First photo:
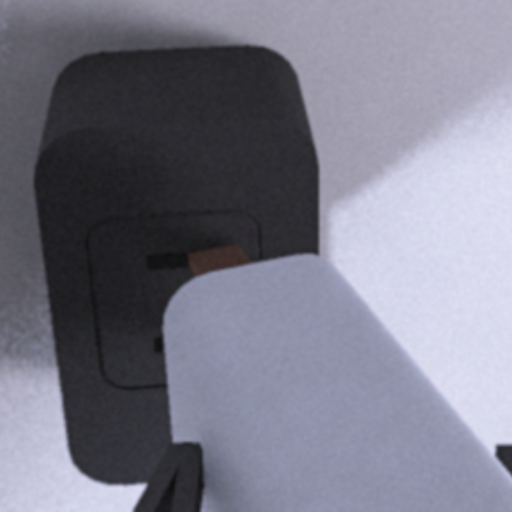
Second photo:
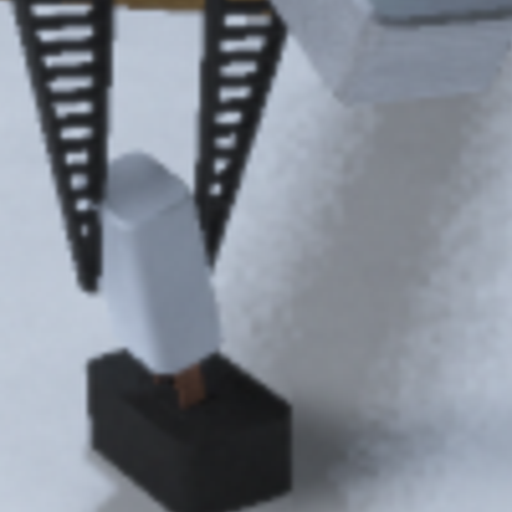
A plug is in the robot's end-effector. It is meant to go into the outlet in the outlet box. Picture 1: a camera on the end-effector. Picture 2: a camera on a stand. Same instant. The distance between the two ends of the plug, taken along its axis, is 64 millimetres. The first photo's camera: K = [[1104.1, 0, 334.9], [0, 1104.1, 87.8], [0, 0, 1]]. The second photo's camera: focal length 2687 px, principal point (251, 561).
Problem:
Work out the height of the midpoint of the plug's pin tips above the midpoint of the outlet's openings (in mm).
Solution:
1.6
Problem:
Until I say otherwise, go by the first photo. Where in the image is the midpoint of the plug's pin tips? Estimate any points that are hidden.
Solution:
(215, 298)
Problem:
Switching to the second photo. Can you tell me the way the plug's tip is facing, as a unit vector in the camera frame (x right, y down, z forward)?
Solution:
[0.16, 0.71, 0.69]
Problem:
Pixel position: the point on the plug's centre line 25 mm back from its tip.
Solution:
(163, 313)
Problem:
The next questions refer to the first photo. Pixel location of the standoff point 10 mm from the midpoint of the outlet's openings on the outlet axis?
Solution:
(179, 353)
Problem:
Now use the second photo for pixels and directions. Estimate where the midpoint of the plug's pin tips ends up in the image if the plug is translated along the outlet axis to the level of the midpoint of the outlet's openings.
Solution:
(181, 395)
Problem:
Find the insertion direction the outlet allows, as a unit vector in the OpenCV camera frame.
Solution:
[0.02, 0.85, 0.52]
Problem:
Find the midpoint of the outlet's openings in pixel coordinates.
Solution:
(194, 388)
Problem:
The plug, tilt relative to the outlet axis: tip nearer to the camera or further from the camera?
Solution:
further
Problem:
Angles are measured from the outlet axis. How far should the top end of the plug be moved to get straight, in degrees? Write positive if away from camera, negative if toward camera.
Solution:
+13°
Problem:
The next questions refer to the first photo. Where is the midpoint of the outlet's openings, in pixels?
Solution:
(178, 302)
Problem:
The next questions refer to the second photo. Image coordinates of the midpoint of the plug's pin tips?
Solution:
(181, 390)
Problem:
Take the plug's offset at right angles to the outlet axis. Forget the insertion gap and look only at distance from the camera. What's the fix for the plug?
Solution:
Move it away from the camera.
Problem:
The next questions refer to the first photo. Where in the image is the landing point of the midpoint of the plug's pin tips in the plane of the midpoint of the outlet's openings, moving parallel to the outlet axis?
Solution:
(215, 291)
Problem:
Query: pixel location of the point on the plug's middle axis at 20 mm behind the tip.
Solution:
(265, 383)
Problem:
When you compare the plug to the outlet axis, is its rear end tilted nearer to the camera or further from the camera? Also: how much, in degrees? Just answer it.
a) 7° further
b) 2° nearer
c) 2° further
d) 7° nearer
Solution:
d
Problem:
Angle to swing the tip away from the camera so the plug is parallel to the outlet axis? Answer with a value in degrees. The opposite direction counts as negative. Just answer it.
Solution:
-7
